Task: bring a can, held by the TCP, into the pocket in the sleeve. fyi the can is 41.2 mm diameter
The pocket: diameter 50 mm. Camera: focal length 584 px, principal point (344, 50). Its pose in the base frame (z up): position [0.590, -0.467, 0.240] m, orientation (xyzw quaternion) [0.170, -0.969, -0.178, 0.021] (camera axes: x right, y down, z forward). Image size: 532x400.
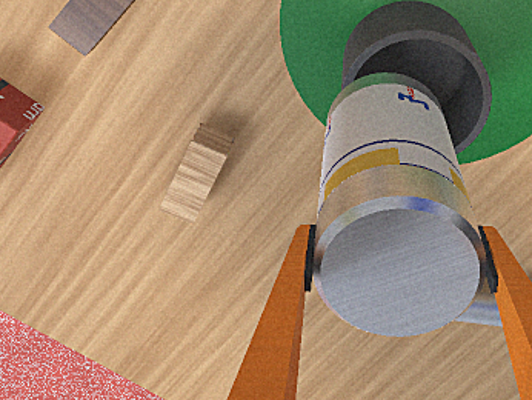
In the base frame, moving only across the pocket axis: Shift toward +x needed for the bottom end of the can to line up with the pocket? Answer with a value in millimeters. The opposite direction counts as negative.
-11
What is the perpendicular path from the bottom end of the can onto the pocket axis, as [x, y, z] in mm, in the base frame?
[-10.7, -6.2, 0.0]
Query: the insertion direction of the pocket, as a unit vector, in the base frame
[0.00, 0.00, -1.00]
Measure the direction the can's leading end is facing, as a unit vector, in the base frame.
[0.00, 0.00, -1.00]
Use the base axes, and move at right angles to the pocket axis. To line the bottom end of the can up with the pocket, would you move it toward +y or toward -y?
-y
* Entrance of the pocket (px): (416, 101)
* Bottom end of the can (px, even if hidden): (385, 124)
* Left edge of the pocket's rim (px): (350, 111)
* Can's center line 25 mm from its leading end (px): (388, 161)
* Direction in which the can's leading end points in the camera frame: [0.02, -0.35, 0.94]
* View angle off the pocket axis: 26°
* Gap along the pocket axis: 14 mm
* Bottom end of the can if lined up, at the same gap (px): (419, 118)
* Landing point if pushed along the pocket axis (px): (383, 107)
